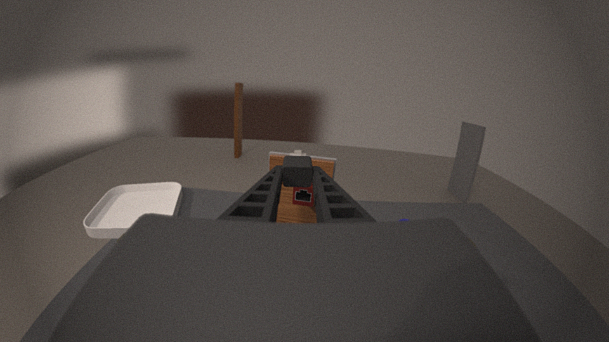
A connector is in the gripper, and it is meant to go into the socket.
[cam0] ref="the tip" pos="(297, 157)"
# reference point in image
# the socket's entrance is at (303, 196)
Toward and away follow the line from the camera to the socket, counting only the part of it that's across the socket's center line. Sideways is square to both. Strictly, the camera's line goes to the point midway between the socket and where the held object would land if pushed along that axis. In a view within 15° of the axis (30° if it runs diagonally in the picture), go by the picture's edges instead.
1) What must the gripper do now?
Swing the connector's rear end 12° left, pivoting on its tip. Shift the connector 17.2 mm right and 30.5 mm to the far side. Then push it straight in.
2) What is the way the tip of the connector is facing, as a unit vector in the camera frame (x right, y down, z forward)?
[-0.02, -0.40, 0.92]
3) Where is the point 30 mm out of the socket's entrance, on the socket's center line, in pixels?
(295, 215)
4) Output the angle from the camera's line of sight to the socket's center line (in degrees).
27°
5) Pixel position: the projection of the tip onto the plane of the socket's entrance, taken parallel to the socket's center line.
(299, 154)
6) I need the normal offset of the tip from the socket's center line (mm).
35.0 mm
